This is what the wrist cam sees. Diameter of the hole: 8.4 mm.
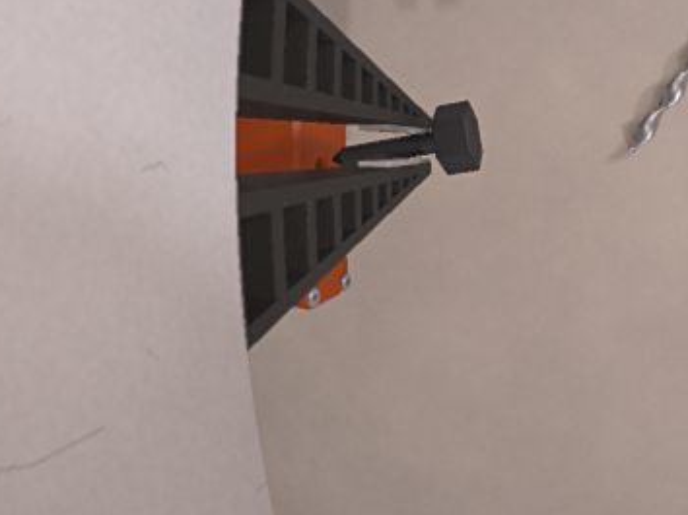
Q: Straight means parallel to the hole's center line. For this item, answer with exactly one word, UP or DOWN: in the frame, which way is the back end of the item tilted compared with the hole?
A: UP
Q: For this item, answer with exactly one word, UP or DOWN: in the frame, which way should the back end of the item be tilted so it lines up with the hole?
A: DOWN
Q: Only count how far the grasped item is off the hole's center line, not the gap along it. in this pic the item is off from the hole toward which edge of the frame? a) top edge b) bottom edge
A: a
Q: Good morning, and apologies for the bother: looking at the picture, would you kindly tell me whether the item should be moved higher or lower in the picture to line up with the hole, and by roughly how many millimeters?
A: Lower, by 3 mm
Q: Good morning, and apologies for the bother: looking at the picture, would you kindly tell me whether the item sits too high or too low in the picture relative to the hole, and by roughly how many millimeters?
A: Too high, by 3 mm
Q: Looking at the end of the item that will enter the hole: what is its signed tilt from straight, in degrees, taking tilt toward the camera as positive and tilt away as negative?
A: 3°
